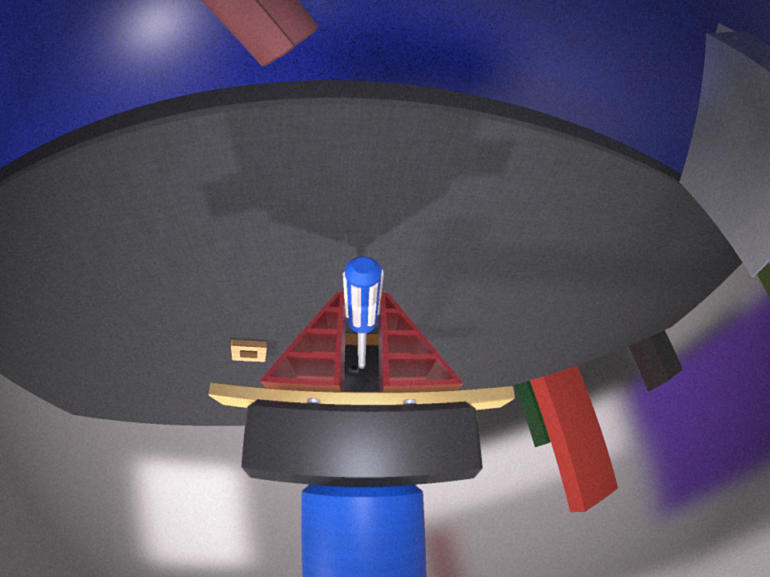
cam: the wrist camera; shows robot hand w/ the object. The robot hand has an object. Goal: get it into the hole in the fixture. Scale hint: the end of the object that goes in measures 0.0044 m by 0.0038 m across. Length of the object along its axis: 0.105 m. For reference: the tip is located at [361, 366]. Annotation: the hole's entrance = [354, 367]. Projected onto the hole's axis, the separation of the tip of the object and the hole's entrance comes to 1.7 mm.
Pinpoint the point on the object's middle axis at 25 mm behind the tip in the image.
[361, 351]

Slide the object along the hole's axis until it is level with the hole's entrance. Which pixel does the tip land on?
[361, 367]

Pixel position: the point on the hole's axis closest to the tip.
[355, 366]

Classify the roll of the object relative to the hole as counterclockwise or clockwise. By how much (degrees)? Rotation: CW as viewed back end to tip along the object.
Unclear from this view: somewhere between 29 degrees clockwise and 10 degrees counterclockwise. A closer look or another angle would help.

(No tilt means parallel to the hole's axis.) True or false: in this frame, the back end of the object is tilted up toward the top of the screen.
False

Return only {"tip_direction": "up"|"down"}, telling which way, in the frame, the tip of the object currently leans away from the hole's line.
{"tip_direction": "up"}

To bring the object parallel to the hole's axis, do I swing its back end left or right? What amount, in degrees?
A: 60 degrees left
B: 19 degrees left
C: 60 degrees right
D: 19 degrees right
D

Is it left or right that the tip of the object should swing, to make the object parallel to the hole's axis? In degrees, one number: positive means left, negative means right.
19

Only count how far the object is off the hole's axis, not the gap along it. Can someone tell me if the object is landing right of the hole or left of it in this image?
It's landing right of it.

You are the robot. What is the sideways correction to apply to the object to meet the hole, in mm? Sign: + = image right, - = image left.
-5 mm

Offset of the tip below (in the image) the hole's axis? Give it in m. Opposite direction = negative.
-0.001

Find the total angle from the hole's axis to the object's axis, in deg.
19
